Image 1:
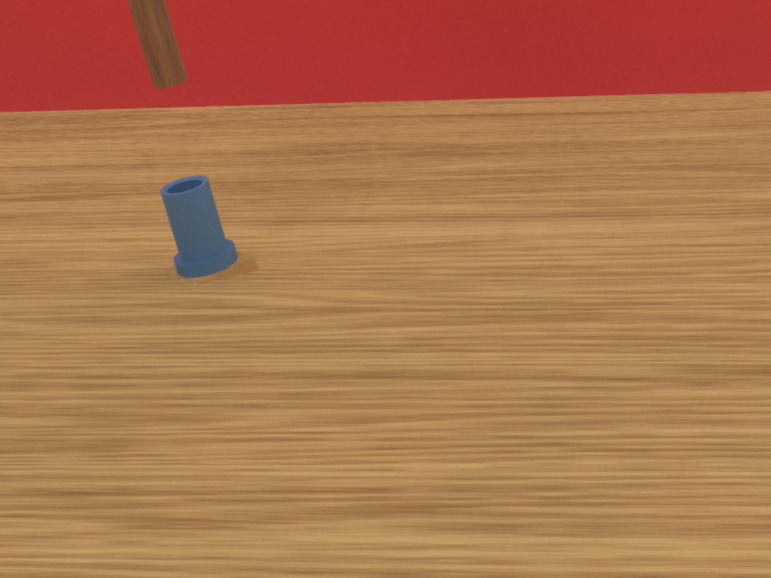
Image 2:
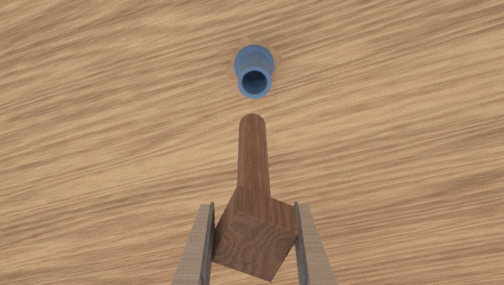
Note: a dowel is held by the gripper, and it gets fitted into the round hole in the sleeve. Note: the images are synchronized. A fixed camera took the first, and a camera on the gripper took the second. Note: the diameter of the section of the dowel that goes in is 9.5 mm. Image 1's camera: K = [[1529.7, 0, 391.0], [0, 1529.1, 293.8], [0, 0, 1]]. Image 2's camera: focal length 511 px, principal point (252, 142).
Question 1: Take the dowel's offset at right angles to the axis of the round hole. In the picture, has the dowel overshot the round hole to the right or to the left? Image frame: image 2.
It has overshot to the left.
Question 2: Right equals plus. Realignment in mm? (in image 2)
1.0 mm
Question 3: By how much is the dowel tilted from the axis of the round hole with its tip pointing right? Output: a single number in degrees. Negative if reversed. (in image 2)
0
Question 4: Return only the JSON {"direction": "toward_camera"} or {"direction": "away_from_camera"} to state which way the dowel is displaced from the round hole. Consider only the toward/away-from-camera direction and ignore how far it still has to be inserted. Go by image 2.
{"direction": "away_from_camera"}
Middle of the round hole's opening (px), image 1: (184, 185)
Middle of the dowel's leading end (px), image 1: (170, 82)
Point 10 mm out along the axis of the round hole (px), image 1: (174, 151)
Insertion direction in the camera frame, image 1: [0.22, 0.89, 0.40]
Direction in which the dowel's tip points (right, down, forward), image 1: [0.23, 0.89, 0.40]
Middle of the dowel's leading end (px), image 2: (252, 125)
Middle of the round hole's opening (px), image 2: (254, 83)
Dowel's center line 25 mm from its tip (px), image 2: (252, 158)
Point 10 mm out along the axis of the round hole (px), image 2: (254, 92)
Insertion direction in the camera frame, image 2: [0.00, -0.46, 0.89]
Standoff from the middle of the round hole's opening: 28.1 mm
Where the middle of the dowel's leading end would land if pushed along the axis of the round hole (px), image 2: (252, 96)
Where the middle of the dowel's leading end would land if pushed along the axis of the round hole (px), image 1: (198, 176)
